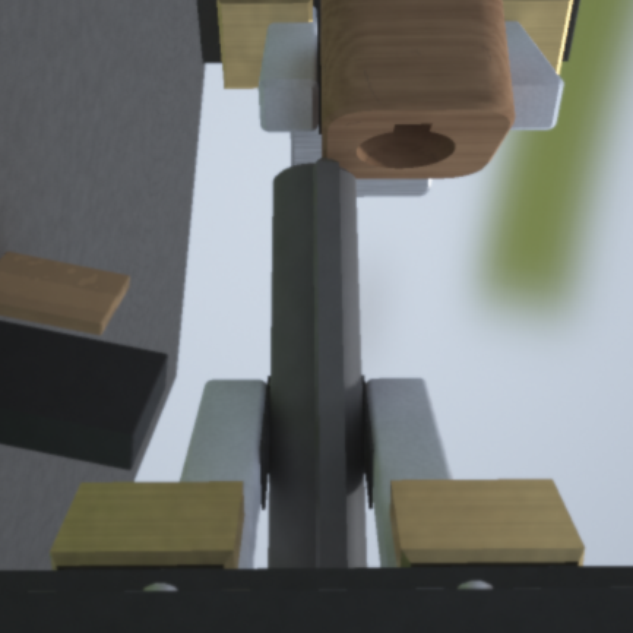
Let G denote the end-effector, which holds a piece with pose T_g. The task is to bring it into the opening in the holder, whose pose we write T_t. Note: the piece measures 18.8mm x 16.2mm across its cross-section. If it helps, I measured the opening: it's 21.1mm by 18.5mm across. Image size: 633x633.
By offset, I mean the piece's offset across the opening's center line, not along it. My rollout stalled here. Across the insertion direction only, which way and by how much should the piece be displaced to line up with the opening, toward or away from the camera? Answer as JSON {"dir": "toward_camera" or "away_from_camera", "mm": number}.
{"dir": "toward_camera", "mm": 4.9}
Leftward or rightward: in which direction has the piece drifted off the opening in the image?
Leftward
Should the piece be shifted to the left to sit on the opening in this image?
No
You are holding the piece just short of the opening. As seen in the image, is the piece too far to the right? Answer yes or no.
No
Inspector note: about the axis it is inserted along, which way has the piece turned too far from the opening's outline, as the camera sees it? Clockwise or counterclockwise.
clockwise
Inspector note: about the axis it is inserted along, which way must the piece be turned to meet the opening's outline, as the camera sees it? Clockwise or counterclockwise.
counterclockwise
